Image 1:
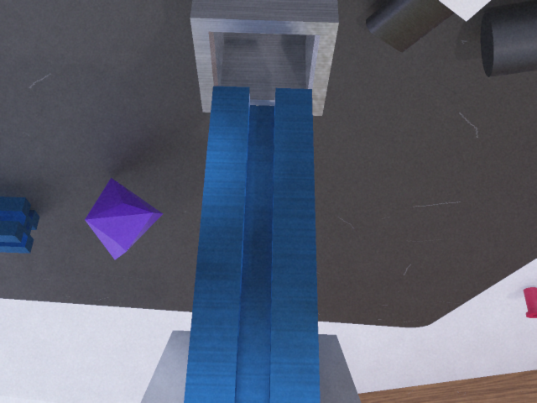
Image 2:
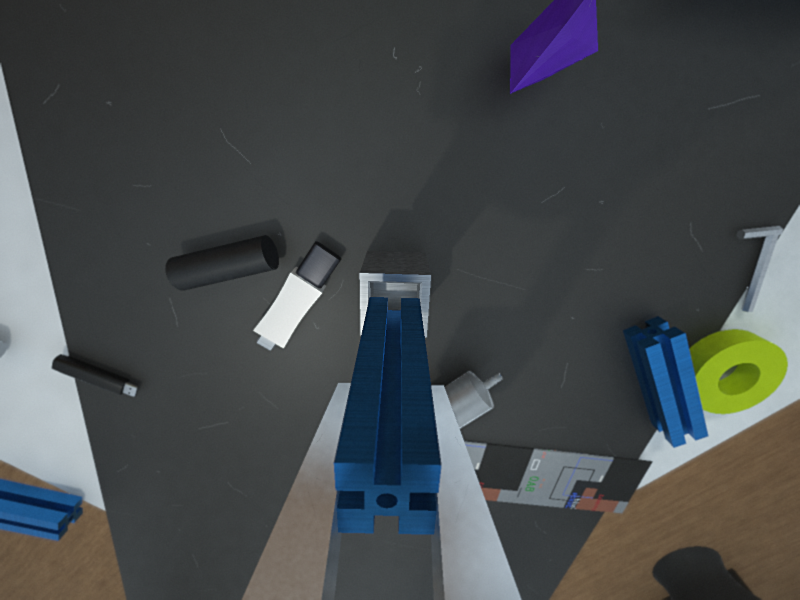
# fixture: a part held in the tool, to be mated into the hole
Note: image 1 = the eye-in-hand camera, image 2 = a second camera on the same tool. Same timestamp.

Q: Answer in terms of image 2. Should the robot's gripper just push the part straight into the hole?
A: Yes. It's lined up and straight, so push it straight in.
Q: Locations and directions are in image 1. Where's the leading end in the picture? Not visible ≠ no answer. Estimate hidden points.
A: (261, 118)
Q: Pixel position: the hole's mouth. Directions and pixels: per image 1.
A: (263, 72)
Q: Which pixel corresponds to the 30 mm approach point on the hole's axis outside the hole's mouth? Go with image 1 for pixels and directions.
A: (259, 184)
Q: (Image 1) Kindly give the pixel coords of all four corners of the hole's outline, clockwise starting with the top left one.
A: (213, 35), (315, 38), (306, 104), (219, 101)
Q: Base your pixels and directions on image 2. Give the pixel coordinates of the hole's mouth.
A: (394, 306)
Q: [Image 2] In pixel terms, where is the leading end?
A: (394, 320)
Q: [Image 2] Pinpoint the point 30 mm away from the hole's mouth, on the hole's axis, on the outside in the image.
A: (393, 340)
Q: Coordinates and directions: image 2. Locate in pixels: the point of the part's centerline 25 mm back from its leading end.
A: (392, 353)
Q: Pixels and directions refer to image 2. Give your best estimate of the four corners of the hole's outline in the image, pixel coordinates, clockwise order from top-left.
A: (370, 283), (420, 284), (417, 328), (370, 327)
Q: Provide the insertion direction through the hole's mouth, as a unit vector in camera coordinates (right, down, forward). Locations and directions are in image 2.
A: [0.00, -0.40, 0.92]
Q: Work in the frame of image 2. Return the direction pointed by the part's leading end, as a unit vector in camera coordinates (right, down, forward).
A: [0.00, -0.40, 0.92]
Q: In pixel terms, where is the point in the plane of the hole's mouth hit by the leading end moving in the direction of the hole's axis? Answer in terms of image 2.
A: (394, 306)
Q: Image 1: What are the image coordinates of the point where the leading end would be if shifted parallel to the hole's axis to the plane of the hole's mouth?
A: (263, 72)
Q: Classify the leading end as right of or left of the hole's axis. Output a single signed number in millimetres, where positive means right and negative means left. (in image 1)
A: 0.0
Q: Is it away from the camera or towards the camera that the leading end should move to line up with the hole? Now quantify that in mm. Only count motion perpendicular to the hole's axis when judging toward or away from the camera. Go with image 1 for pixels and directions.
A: 0.0 mm
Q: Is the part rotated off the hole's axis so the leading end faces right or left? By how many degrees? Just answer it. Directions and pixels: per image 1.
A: 0 degrees
